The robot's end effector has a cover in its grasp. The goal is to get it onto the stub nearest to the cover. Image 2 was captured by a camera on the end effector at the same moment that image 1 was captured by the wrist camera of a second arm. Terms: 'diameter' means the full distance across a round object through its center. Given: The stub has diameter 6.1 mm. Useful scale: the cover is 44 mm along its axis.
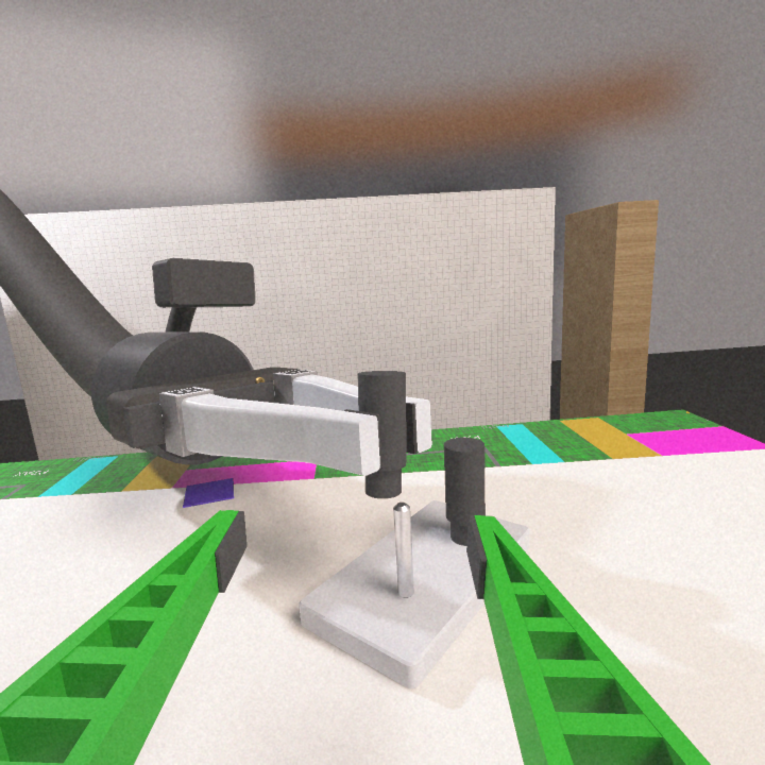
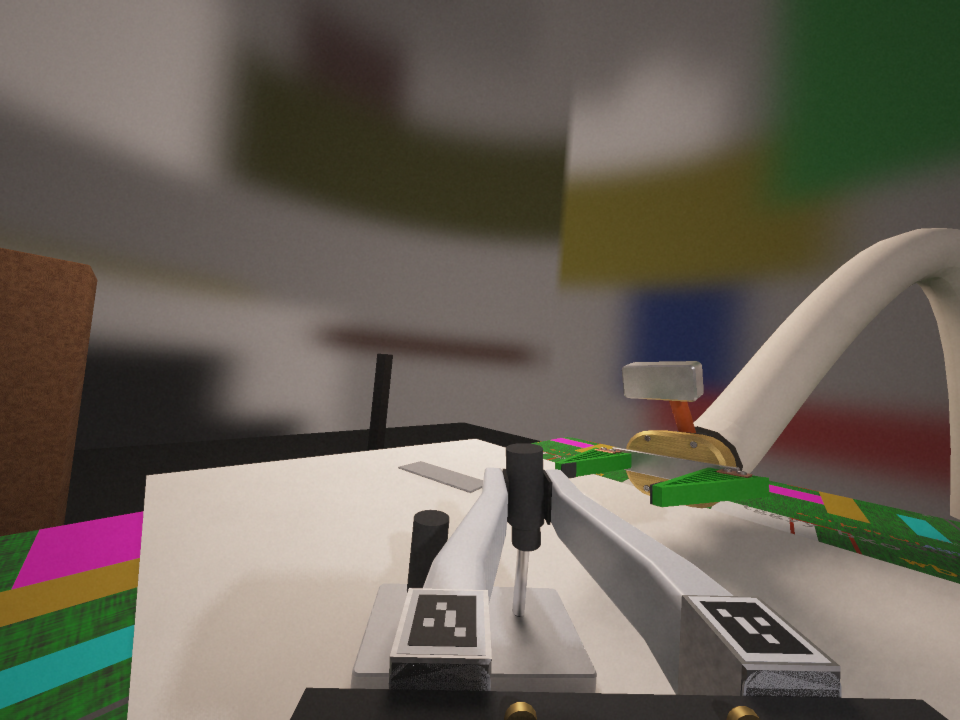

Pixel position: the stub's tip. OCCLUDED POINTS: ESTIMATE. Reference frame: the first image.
(401, 504)
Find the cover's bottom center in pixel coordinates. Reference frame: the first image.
(383, 492)
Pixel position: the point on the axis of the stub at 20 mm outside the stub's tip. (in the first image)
(398, 451)
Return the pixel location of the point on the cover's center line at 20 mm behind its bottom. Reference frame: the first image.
(382, 439)
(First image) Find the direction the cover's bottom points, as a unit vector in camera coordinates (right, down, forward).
[0.01, 0.99, 0.12]
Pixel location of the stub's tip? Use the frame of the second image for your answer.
(524, 536)
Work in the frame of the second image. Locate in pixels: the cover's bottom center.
(526, 543)
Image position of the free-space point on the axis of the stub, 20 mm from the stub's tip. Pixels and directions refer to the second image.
(527, 495)
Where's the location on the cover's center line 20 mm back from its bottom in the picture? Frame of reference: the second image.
(525, 500)
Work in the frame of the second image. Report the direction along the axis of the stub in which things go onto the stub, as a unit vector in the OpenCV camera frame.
[-0.09, 1.00, -0.04]
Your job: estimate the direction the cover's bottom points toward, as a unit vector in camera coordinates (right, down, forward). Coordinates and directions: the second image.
[0.02, 1.00, 0.01]
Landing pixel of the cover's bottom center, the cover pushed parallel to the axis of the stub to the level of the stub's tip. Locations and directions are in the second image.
(526, 546)
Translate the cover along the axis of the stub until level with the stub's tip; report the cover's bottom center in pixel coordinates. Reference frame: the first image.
(383, 496)
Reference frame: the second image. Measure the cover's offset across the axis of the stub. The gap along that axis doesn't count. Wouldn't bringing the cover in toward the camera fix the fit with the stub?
No
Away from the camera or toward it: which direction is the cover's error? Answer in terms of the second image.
Toward the camera.
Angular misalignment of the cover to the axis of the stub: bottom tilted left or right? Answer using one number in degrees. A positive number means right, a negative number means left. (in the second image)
6
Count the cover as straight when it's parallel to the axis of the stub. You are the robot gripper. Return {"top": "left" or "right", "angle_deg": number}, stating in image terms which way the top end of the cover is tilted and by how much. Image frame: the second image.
{"top": "left", "angle_deg": 6}
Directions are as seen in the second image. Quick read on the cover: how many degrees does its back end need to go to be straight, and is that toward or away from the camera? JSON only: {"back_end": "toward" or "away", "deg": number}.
{"back_end": "away", "deg": 4}
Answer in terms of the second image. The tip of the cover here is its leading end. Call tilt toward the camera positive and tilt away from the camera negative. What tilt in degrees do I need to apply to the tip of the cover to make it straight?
+4°
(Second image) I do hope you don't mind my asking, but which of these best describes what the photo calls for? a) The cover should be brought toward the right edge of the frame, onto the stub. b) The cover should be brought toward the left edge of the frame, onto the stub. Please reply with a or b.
b
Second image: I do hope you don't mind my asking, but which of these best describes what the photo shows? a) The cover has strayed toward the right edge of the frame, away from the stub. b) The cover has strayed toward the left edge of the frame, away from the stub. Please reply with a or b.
a
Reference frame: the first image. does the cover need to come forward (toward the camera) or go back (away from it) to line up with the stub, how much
forward, 6.8 mm
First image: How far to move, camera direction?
6.8 mm toward the camera.
